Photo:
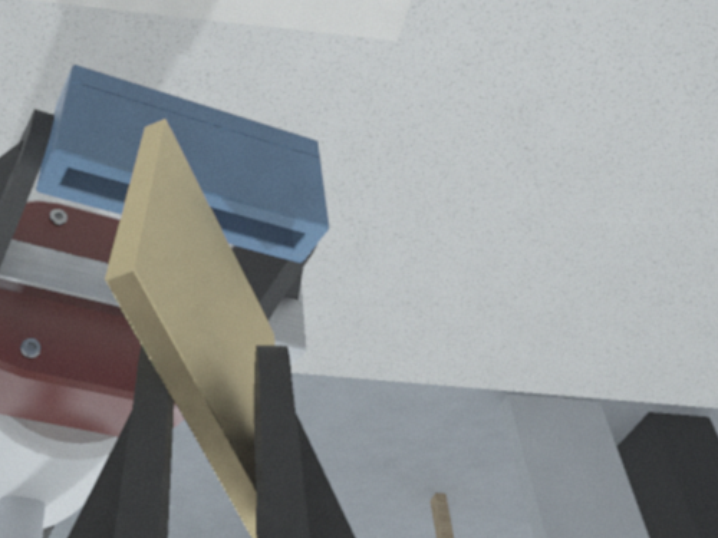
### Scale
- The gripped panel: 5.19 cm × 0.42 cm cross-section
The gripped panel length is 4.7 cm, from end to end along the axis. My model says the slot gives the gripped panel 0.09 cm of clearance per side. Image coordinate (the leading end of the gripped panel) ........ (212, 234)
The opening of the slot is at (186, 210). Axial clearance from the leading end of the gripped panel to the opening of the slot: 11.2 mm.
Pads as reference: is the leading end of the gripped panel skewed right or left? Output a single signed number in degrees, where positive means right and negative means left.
1
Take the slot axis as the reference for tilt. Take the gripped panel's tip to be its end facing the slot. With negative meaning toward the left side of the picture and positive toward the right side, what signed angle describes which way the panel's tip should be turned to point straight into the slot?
-2°
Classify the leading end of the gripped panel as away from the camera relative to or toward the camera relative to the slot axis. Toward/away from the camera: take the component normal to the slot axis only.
toward
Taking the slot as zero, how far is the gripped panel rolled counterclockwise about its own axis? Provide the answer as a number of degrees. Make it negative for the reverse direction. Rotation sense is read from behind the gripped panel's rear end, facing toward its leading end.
-42
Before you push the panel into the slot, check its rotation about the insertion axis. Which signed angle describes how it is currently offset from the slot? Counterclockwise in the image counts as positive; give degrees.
-42°
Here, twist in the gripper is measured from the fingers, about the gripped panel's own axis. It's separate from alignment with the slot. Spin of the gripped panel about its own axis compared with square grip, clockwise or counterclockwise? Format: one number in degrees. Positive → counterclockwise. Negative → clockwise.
25
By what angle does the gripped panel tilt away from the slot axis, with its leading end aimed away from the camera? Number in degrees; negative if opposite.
21
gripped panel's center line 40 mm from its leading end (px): (205, 385)
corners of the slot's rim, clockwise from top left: (67, 167), (306, 234), (293, 249), (59, 186)
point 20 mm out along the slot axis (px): (182, 294)
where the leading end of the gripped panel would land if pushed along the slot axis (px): (213, 190)
